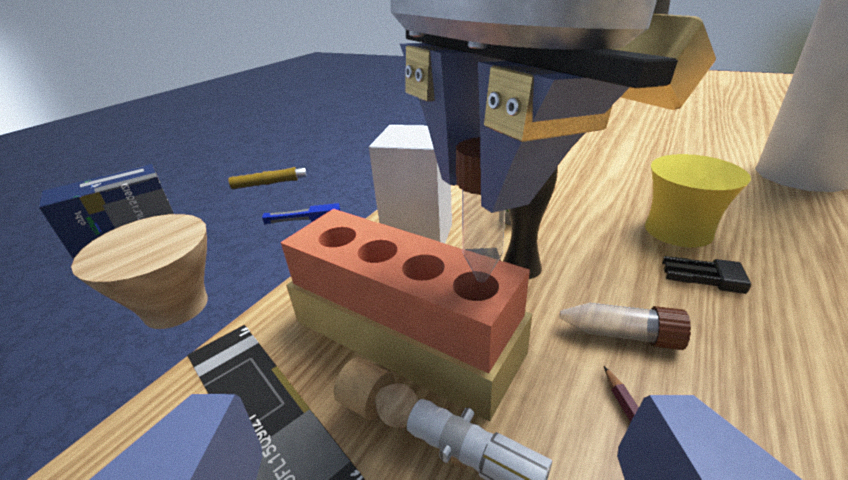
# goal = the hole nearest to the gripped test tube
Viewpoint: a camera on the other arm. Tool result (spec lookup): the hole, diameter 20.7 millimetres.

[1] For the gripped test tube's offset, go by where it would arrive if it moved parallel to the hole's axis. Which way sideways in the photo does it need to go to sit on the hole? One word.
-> left
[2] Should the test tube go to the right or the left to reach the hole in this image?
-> The left
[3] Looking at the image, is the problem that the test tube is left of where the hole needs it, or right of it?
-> It's right of it.
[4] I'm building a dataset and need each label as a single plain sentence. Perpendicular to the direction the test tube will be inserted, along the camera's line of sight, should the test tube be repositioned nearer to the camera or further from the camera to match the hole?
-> It should be repositioned nearer to the camera.
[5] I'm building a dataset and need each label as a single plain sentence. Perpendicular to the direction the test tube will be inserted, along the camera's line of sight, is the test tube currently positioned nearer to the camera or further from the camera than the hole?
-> It is positioned further from the camera.
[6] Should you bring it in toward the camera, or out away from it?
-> In toward the camera
